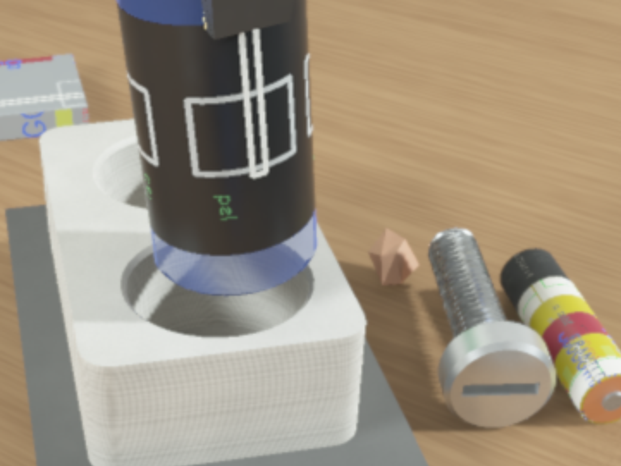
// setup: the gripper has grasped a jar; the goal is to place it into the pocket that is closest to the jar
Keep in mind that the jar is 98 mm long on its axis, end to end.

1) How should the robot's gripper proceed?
Swing the jar's top 4.8 degrees right, pivoting on its lower end. Shift the jar 4.7 mm left. Then push it straight in.
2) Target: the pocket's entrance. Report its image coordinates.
[217, 280]
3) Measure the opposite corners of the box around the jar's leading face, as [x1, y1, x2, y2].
[163, 212, 308, 296]
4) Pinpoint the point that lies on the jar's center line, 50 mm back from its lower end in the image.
[217, 66]
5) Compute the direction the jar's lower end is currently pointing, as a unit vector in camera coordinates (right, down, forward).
[0.11, 0.76, 0.64]
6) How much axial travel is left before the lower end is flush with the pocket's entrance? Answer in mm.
7.2 mm
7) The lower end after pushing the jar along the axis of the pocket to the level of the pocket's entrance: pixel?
[235, 277]
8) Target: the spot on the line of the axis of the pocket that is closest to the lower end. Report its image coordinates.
[216, 256]
